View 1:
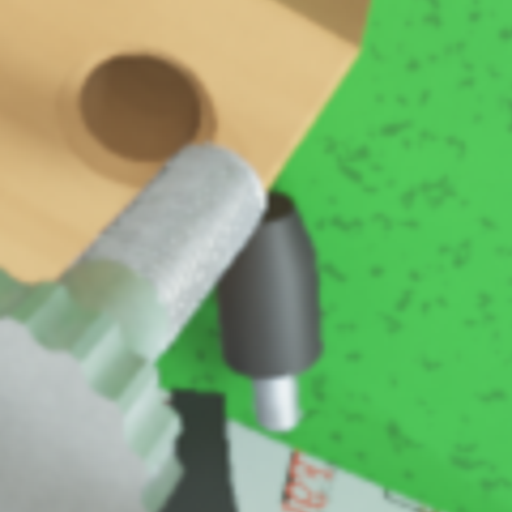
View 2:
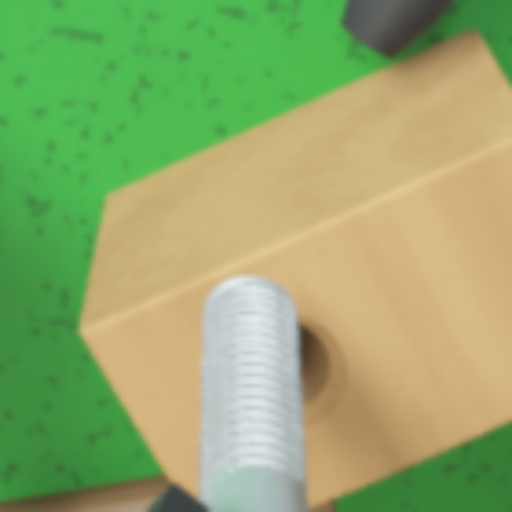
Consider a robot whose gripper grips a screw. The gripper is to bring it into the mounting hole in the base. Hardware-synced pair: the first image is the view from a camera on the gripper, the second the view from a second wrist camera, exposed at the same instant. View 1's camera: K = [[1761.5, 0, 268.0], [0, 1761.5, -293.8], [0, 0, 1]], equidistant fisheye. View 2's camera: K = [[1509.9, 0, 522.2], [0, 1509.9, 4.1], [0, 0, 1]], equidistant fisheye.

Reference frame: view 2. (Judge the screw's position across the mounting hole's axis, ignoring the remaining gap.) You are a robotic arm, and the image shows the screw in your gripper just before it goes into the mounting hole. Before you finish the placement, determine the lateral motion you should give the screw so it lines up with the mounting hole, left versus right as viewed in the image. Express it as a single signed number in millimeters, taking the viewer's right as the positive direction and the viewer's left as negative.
+3 mm
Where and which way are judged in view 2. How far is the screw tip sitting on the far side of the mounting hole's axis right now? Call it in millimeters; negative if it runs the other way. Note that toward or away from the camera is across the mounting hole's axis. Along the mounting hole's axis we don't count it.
-9
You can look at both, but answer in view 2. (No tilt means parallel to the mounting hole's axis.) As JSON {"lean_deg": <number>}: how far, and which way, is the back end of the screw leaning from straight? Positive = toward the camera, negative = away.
{"lean_deg": -12}
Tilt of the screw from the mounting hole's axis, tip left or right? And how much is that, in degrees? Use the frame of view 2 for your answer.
Right, 1°
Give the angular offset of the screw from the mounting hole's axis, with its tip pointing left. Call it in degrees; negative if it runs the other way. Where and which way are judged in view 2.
-1
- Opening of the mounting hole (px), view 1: (135, 117)
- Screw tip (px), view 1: (212, 193)
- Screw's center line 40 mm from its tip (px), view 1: (51, 381)
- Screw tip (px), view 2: (250, 312)
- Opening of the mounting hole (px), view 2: (278, 374)
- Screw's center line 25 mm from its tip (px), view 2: (253, 478)
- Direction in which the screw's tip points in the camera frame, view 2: [-0.16, -0.43, 0.89]
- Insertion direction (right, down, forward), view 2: [-0.18, -0.24, 0.95]
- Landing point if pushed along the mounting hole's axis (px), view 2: (249, 300)
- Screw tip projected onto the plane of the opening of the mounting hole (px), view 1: (217, 176)
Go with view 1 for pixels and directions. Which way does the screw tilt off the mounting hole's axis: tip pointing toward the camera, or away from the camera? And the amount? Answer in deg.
Away, 7°
